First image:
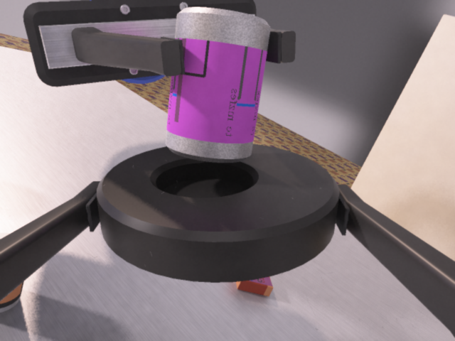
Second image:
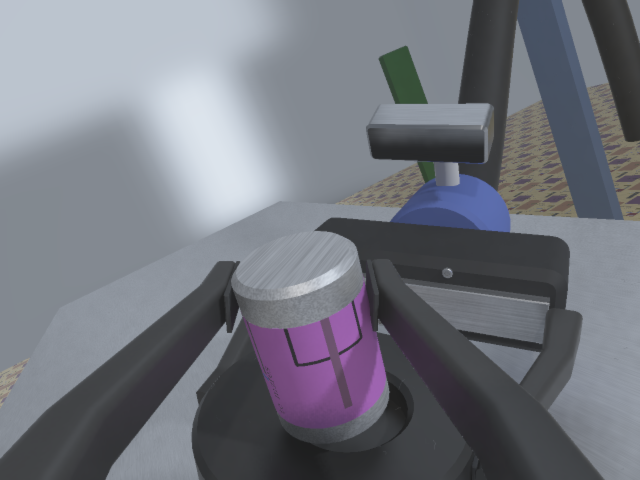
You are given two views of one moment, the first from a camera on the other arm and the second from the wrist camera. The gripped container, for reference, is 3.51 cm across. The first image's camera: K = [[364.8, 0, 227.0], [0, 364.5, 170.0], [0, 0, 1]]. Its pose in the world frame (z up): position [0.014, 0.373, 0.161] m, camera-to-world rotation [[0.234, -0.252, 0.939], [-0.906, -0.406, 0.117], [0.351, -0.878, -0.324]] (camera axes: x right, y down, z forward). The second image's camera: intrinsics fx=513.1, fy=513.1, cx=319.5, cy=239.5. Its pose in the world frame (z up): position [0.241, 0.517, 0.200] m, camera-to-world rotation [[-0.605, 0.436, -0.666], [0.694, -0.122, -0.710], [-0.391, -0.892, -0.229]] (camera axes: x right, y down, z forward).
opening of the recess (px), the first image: (204, 174)
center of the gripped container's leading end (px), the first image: (208, 152)
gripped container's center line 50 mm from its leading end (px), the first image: (224, 22)
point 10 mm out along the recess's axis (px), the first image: (204, 150)
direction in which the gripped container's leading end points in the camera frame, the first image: [-0.13, 0.96, 0.26]
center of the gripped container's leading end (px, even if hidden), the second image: (334, 403)
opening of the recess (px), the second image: (348, 403)
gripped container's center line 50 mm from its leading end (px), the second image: (293, 264)
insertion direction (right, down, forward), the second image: [0.08, 0.92, 0.38]
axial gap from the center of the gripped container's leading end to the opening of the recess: 6 mm
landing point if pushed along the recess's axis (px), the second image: (335, 419)
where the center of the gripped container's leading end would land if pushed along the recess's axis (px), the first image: (208, 167)

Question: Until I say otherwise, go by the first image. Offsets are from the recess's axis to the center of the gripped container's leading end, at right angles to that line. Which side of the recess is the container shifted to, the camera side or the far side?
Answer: The far side, 8 mm.

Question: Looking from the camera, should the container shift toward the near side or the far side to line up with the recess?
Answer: Near side

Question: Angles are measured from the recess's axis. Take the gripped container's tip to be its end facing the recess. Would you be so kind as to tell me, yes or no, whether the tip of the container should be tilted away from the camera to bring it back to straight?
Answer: Yes

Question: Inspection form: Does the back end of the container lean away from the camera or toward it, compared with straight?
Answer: The back end leans 5.8° away from the camera.

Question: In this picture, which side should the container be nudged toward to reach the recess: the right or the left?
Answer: It should be nudged toward the left.

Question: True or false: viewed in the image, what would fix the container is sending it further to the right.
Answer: False

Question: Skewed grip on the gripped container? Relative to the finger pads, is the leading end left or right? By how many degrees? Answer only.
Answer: left, 12.8 degrees

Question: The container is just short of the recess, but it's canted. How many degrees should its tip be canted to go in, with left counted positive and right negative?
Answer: -7.4°

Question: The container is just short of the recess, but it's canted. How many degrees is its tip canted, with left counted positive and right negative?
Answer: +7.4°

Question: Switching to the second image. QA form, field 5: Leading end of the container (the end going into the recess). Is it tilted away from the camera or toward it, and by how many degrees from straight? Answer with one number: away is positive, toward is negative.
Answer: 2.6°

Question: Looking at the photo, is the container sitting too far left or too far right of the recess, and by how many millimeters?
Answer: Too far left, 4 mm
